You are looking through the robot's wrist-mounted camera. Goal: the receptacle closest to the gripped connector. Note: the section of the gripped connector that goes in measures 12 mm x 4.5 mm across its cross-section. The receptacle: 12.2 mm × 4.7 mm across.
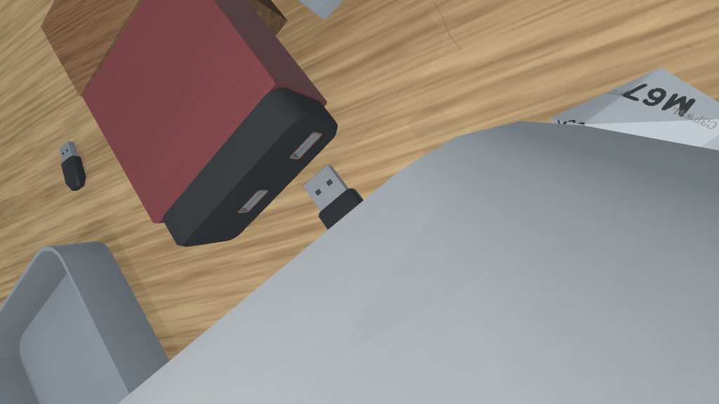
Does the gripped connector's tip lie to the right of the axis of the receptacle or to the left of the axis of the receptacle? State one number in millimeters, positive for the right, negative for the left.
-3.0
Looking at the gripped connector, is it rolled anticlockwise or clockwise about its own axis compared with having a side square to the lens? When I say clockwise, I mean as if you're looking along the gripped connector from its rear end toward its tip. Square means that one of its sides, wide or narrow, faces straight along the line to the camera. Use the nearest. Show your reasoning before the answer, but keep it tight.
Across its tip, its midline runs from [305, 186] to [329, 165]
Square to the camera, that would run from [303, 185] to [331, 166]
So it's rolled about 14° anticlockwise
So: anticlockwise
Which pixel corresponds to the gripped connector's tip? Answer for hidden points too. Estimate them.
[317, 175]
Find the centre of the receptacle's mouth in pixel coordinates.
[305, 146]
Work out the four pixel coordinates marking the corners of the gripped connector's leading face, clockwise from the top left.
[302, 185], [327, 164], [332, 166], [307, 187]
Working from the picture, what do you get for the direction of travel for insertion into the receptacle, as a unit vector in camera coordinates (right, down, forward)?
[-0.58, -0.77, 0.26]
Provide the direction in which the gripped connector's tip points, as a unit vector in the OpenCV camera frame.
[-0.58, -0.77, 0.26]
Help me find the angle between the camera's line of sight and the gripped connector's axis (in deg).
68
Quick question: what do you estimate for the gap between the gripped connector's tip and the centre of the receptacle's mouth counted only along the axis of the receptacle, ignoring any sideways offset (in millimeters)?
11.4
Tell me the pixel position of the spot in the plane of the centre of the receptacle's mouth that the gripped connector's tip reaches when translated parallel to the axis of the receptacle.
[300, 152]
